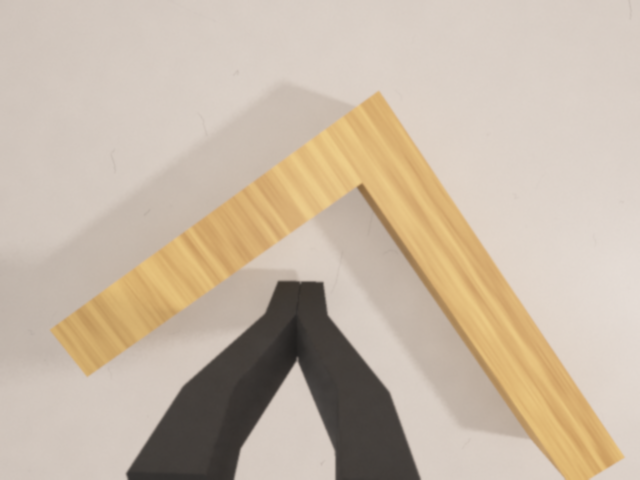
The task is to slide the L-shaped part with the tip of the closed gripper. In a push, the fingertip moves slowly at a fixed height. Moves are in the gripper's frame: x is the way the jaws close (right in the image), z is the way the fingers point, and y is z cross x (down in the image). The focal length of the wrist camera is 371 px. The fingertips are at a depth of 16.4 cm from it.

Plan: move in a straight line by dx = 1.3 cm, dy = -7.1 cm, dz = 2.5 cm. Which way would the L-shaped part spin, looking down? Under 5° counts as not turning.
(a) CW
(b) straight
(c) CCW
a

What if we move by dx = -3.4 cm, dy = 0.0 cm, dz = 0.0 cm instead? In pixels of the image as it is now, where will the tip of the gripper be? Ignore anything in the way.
(223, 301)

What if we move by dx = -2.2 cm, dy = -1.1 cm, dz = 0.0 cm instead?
(250, 281)

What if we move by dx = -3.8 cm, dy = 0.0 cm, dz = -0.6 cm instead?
(212, 309)
